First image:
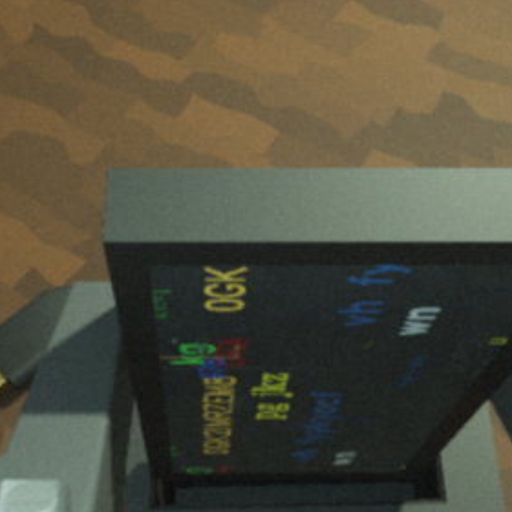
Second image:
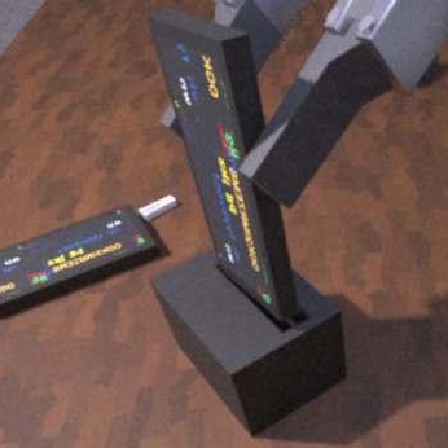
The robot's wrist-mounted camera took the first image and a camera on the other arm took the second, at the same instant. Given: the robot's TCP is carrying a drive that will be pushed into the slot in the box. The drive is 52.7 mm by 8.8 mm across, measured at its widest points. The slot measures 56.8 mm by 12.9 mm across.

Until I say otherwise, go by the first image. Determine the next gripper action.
Tilt the drive's top 5° left and 2° away from the camera, pivoting on its bottom. Shift the drive 2 mm right and 2 mm toward the camera. Then guide it straight in.
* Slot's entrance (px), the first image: (294, 469)
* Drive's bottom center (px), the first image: (283, 456)
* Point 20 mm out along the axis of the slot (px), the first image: (294, 438)
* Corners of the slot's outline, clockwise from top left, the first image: (155, 442), (433, 435), (441, 498), (154, 505)
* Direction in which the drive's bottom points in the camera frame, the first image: [0.00, 0.45, 0.89]
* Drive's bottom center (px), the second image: (257, 289)
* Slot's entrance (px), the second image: (259, 289)
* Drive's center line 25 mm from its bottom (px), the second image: (245, 237)
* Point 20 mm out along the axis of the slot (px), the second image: (251, 252)
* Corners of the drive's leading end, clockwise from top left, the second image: (220, 268), (236, 260), (299, 312), (281, 321)
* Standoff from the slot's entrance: 3 mm
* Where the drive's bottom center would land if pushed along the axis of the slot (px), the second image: (258, 293)
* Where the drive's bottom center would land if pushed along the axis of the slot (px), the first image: (283, 460)
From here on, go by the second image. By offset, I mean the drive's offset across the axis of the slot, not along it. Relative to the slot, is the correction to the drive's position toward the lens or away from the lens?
Away from the lens
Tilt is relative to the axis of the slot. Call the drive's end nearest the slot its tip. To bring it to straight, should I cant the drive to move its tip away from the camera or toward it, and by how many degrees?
Tip away from the camera, 6°
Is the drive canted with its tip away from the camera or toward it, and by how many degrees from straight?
Tip toward the camera, 6°
